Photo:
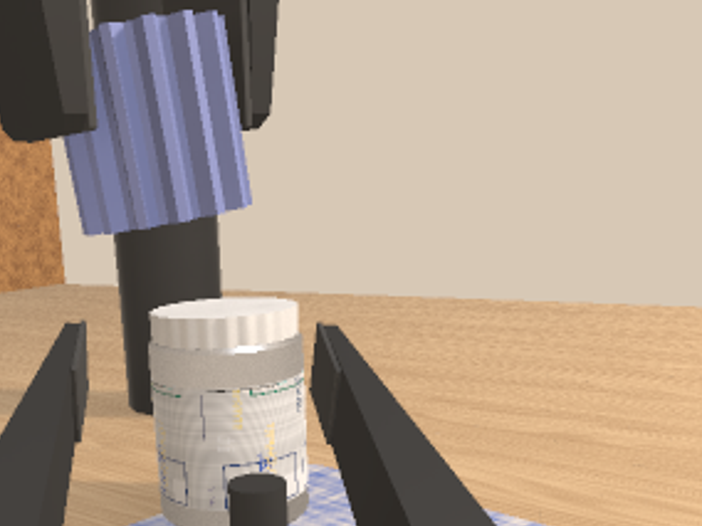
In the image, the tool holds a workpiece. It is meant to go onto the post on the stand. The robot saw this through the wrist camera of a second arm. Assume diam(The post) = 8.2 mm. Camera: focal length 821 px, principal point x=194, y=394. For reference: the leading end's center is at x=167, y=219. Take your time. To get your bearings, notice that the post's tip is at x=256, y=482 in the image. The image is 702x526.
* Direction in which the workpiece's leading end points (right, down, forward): [0.18, 0.95, 0.27]
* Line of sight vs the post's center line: 70 deg
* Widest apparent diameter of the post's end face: 59 px
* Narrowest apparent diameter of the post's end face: 20 px
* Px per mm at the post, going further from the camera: 2.5
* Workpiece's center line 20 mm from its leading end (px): x=138, y=58
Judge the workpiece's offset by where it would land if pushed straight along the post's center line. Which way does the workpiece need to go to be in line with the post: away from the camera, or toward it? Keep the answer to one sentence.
It needs to go toward the camera.
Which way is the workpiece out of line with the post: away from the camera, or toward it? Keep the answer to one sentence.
It is out of line away from the camera.
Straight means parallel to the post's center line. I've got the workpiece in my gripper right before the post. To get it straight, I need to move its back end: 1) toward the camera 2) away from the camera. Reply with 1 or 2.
2
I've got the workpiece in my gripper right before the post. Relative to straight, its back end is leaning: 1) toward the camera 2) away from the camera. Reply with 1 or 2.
1
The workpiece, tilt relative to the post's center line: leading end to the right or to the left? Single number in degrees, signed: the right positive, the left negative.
6
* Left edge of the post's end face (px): x=227, y=484
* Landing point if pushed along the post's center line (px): x=186, y=482
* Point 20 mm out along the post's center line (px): x=249, y=341
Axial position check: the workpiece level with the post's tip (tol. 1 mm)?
No
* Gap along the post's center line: 37 mm
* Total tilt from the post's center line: 7 deg
